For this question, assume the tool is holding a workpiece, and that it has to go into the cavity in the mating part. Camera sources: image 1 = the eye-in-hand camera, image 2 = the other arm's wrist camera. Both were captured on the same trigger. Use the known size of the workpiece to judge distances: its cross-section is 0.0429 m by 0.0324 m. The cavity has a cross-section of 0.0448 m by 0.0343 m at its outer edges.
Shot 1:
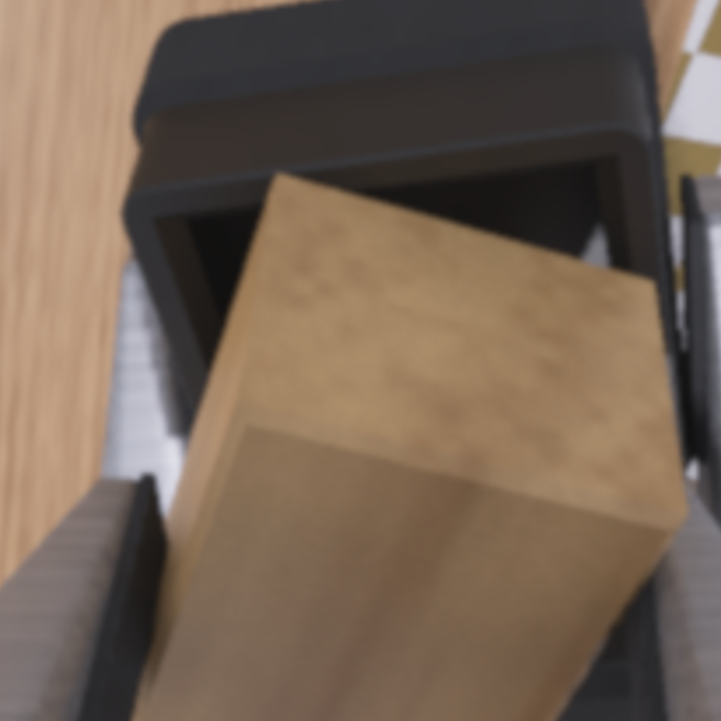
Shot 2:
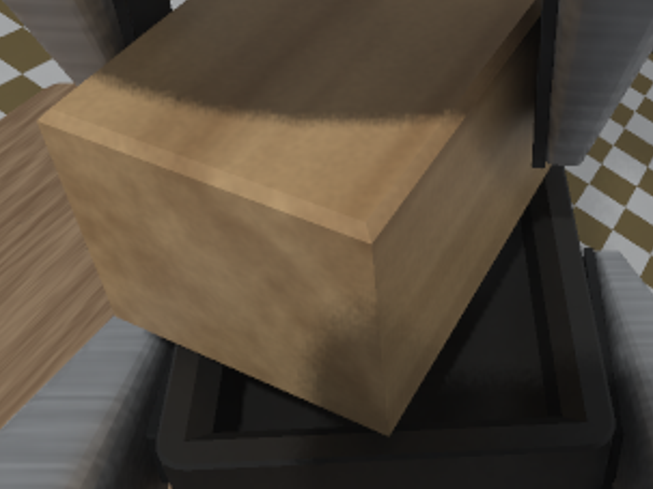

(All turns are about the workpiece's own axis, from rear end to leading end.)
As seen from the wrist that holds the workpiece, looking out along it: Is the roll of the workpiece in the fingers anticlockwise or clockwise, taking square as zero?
clockwise
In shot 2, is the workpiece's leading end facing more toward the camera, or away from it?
away
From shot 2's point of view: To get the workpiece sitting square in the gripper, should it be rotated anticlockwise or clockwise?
anticlockwise
